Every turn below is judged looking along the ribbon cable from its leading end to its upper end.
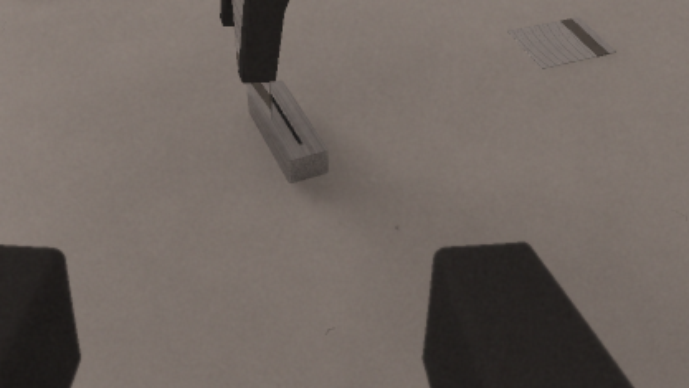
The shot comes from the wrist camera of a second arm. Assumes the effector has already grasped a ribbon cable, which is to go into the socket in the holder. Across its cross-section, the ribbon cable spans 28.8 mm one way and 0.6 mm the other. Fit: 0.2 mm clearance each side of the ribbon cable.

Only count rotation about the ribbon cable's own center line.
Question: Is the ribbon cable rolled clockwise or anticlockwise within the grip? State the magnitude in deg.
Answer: 10.9° clockwise

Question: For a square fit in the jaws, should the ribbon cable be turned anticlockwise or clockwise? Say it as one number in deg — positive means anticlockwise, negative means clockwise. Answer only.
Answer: 10.9
